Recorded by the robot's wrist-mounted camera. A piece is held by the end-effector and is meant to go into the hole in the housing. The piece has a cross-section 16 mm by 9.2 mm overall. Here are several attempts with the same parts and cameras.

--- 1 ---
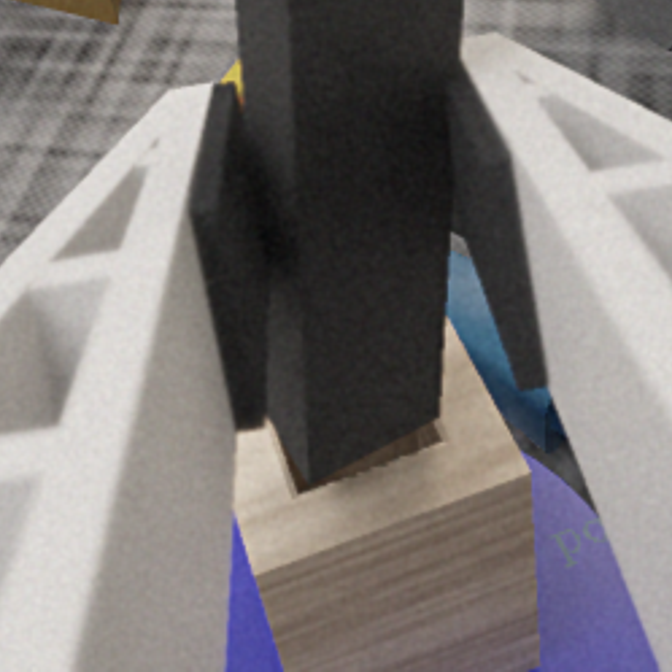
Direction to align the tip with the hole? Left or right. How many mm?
0 mm
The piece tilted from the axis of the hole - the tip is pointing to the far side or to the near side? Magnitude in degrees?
Near side, 1°
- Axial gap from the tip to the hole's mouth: 4 mm

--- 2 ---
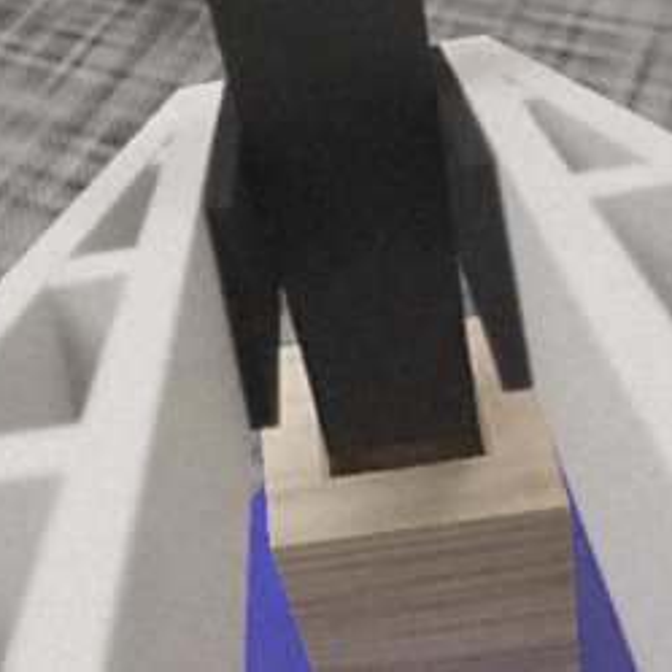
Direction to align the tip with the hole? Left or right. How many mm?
0 mm
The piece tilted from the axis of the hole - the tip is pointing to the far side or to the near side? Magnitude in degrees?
0°
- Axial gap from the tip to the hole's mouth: 3 mm

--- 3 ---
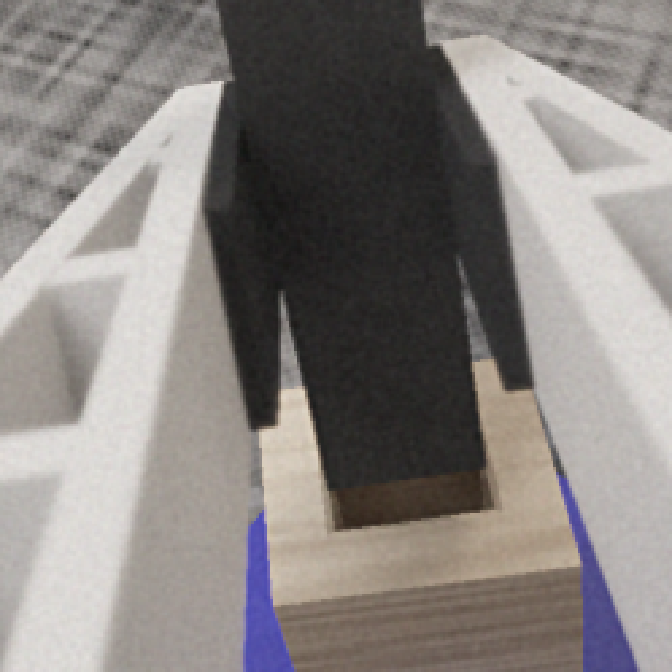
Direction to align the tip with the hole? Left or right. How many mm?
0 mm
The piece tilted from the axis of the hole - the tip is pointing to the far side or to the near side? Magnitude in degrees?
Near side, 11°
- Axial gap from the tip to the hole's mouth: 5 mm

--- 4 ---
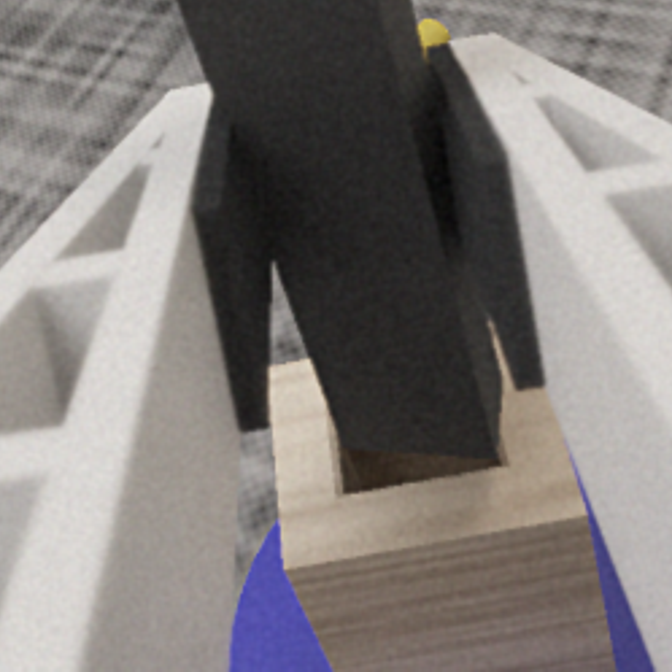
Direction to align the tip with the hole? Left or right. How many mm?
Left, 2 mm
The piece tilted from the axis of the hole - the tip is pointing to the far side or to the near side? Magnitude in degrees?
Near side, 3°
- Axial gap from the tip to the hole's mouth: 2 mm

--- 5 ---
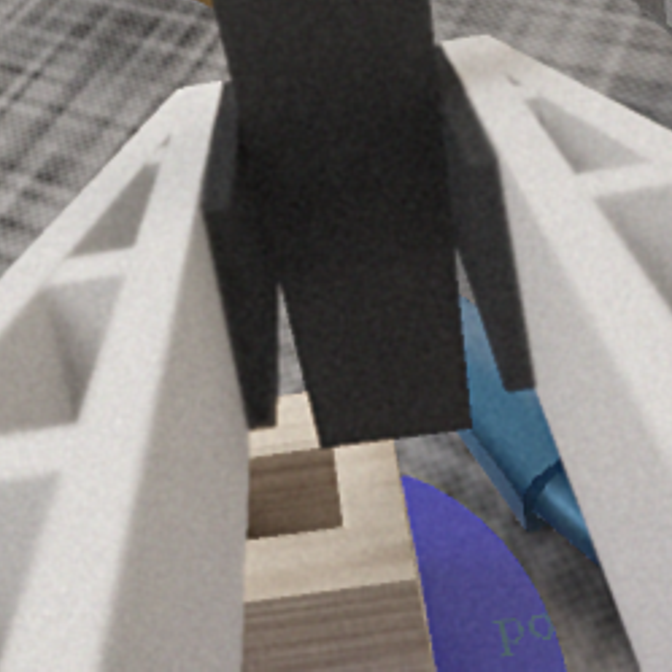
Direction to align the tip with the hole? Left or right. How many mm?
Left, 16 mm
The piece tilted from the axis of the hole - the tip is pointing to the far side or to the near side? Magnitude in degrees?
Far side, 1°
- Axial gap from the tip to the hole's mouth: 11 mm

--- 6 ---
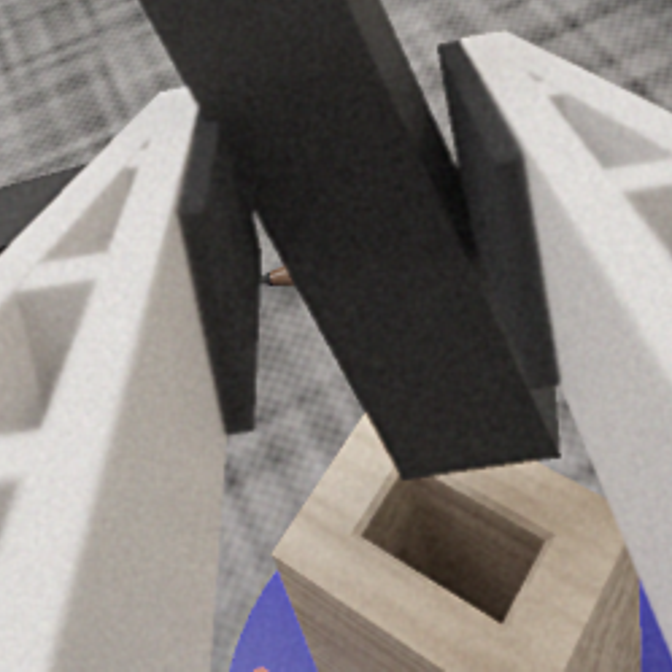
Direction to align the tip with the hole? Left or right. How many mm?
Left, 5 mm
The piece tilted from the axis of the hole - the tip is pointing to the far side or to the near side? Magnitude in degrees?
Near side, 12°
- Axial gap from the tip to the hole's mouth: 11 mm

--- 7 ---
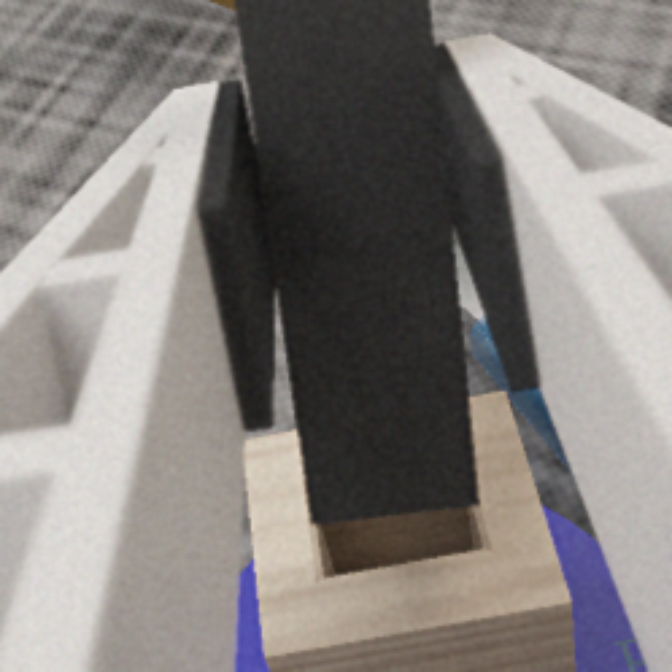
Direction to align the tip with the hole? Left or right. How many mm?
0 mm
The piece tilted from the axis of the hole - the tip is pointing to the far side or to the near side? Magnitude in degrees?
Near side, 20°
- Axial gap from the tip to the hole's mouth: 11 mm

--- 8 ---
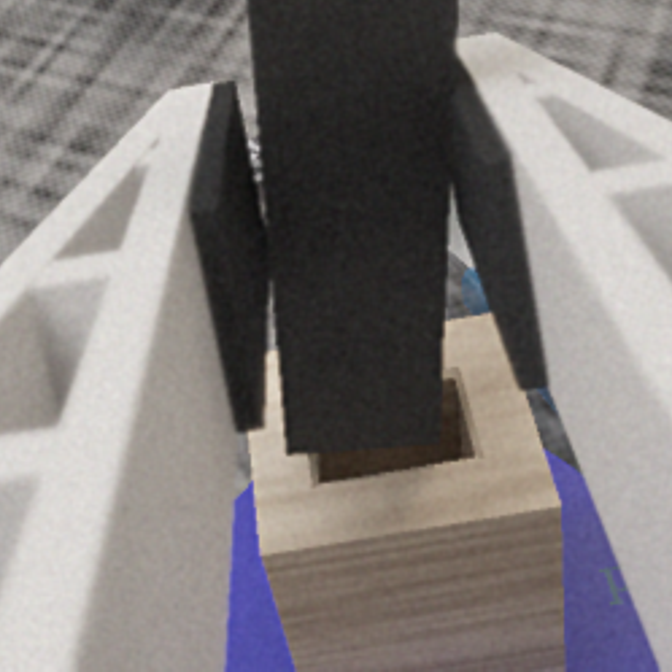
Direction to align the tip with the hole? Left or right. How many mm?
Right, 3 mm
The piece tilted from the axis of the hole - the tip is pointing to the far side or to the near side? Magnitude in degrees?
0°
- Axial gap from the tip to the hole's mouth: 2 mm
